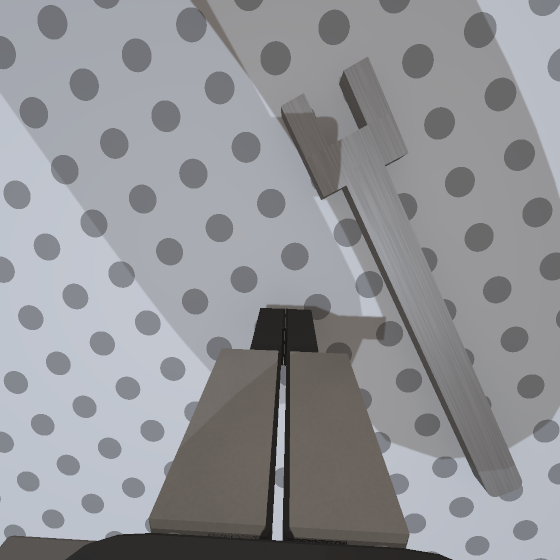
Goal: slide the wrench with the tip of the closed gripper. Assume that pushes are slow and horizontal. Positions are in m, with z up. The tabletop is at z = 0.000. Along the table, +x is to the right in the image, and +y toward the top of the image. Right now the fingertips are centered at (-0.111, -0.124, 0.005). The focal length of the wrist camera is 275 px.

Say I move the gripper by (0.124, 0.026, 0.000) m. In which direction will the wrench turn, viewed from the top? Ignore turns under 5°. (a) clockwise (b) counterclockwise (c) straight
b

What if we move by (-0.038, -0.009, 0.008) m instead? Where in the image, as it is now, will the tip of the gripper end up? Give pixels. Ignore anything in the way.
(212, 347)

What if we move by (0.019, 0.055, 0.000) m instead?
(323, 223)
